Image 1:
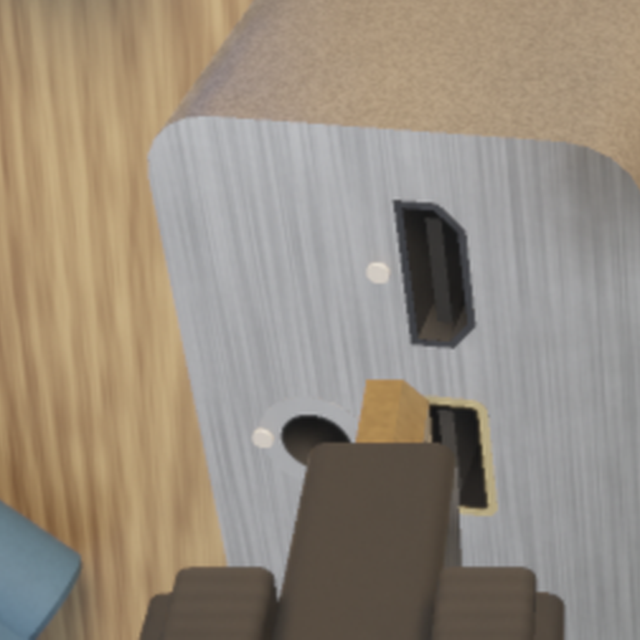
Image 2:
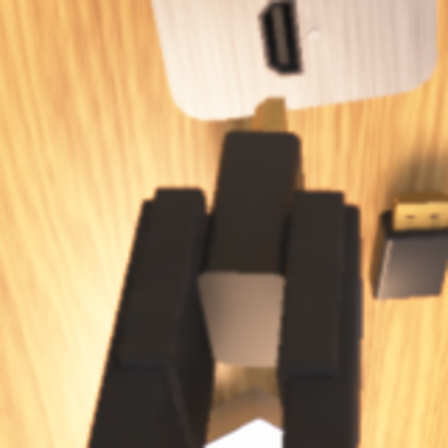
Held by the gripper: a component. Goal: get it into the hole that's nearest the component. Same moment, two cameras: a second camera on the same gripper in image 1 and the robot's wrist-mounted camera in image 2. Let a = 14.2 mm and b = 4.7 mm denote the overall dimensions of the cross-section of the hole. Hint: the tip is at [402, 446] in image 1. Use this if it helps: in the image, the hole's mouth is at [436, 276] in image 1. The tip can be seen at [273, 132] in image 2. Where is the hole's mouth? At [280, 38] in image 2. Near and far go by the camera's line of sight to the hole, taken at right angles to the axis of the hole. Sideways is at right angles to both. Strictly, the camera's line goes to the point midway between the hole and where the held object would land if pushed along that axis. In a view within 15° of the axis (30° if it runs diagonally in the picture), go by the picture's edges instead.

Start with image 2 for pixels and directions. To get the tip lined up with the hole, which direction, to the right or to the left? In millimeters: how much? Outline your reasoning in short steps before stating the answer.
Tip at [273, 132], hole at [280, 38]
Gap along the axis ≈ 20.9 mm
Pushed straight in, it lands at [260, 42]
Its miss has a component of 20.5 px to the left
Scale that way ≈ 6.39 px/mm
Offset = 20.5 / 6.39 = 3.2 mm
Final answer: Right, 3.2 mm
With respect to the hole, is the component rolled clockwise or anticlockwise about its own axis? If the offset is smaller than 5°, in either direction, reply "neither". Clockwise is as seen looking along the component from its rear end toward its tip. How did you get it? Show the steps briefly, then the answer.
Across its tip, its midline runs from [257, 132] to [289, 133]
Matched to the hole, that would run from [257, 133] to [288, 132]
So it's rolled about 2° clockwise
Final answer: neither
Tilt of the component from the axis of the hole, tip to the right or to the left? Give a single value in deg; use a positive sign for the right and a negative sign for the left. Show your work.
Tip at [273, 132]
30 mm back along its center line: [252, 300]
If it were straight, that would be at [298, 298]
The difference has a component of 45.9 px to the left
At about 8.29 px/mm, that's 45.9 / 8.29 = 5.5 mm
Its rear end leans asin(5.5 / 30) = 11° that way, so its tip points to the right
Final answer: 11
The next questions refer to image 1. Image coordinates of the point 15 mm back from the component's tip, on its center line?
[380, 596]
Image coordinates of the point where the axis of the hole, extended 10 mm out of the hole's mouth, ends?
[403, 351]
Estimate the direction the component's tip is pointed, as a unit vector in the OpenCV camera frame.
[0.00, -0.51, 0.86]
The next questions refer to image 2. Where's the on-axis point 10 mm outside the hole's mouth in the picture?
[287, 79]
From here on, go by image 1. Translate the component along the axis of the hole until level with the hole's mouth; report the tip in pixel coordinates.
[472, 278]
